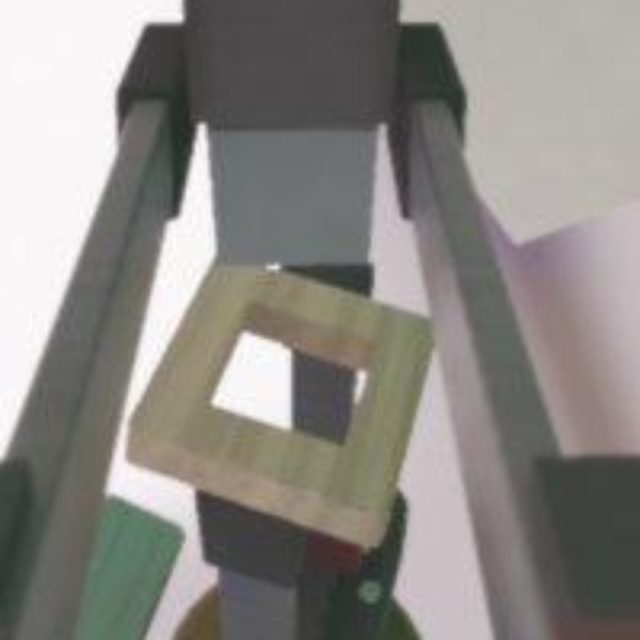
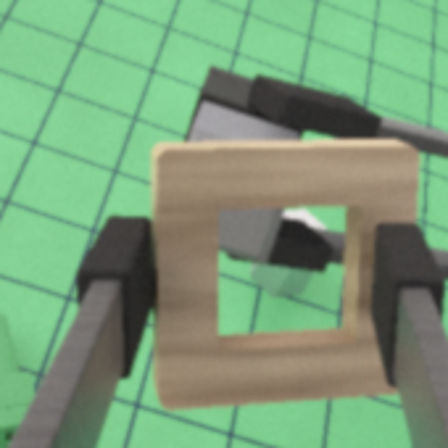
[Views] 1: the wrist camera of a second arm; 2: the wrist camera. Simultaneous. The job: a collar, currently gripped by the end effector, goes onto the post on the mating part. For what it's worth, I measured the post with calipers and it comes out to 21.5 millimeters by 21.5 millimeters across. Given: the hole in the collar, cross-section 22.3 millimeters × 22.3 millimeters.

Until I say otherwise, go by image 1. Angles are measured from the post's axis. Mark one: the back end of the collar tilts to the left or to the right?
left
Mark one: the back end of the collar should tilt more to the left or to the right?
right
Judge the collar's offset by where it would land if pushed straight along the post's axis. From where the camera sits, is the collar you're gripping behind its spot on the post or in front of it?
In front
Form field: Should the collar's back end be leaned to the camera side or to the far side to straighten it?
The back end should be leaned 10.9° to the far side.
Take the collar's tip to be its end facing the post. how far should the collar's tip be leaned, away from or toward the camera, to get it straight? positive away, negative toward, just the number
-10.9°
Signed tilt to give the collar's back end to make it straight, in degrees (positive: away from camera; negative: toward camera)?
+10.9°
